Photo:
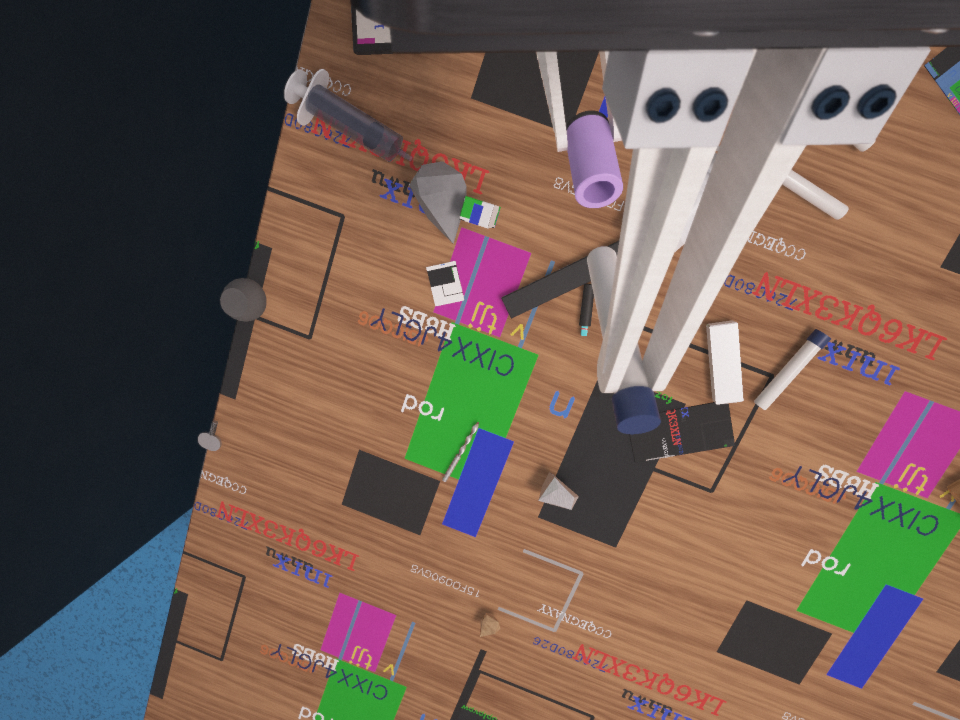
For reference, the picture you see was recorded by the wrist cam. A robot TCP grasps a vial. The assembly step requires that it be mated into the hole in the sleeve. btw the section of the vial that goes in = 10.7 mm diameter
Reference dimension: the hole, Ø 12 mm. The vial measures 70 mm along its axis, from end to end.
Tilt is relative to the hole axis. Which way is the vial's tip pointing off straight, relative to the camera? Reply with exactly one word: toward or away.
away

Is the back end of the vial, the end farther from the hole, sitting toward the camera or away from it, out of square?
Toward the camera

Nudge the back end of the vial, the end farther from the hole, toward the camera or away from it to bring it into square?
Away from it

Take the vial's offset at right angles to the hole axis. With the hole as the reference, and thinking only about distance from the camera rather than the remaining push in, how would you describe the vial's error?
Further from the camera than the target

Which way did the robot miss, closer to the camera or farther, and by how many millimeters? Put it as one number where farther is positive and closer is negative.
+4 mm

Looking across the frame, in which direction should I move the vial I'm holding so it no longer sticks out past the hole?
To the right.

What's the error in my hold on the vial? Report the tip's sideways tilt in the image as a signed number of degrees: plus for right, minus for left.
-2°

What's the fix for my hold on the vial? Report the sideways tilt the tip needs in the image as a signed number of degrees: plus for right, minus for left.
2°

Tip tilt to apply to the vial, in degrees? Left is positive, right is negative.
-2°
